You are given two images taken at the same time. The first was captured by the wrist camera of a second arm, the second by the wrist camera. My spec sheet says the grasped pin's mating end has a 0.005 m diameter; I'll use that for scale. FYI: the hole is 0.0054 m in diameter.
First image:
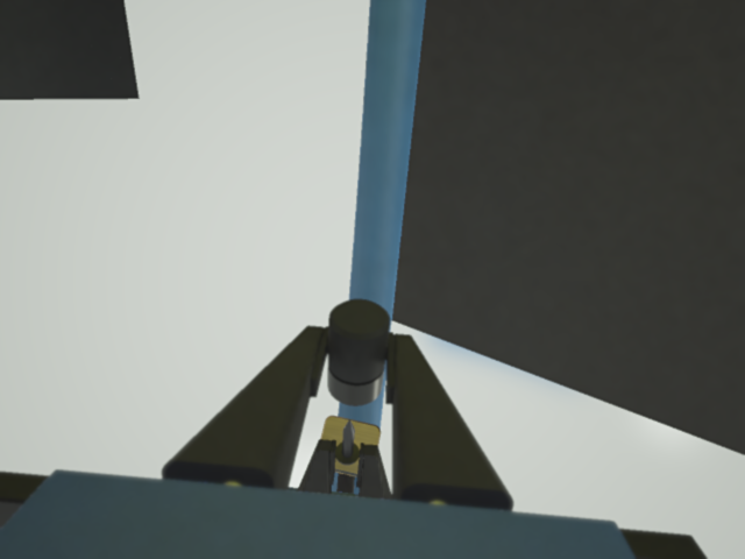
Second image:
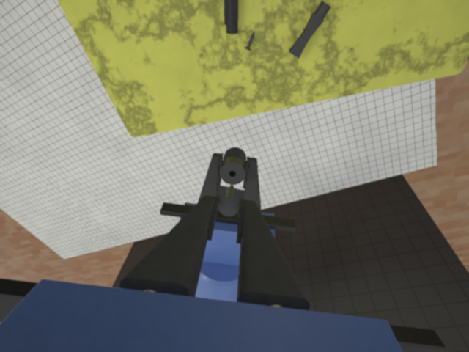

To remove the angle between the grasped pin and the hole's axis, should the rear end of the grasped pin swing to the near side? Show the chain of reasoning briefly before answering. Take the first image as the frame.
Tip at [349, 420]
20 mm back along its center line: [347, 446]
If it were straight, that would be at [347, 448]
The difference has a component of 2.7 px to the far side
At about 2.04 px/mm, that's 2.7 / 2.04 = 1.3 mm
Its rear end leans asin(1.3 / 20) = 4° that way, so its tip points to the near side
So: yes
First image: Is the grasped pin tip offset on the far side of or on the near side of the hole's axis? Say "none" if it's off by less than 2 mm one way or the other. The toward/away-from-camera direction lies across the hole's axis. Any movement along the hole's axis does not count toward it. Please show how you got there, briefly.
Tip at [349, 420], hole at [354, 383]
Gap along the axis ≈ 35.2 mm
Pushed straight in, it lands at [354, 359]
Its miss has a component of 23.8 px to the far side
Scale that way ≈ 2.12 px/mm
Offset = 23.8 / 2.12 = 11.2 mm
So: far side
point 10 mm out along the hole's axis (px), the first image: [353, 402]
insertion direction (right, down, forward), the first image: [0.08, -0.82, -0.57]
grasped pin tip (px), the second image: [232, 184]
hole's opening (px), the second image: [232, 173]
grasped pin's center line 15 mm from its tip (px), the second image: [230, 196]
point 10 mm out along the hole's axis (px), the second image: [231, 180]
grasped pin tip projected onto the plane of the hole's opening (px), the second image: [235, 160]
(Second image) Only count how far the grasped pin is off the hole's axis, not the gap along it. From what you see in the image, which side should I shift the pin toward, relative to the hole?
The left
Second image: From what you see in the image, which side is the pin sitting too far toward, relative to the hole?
The right
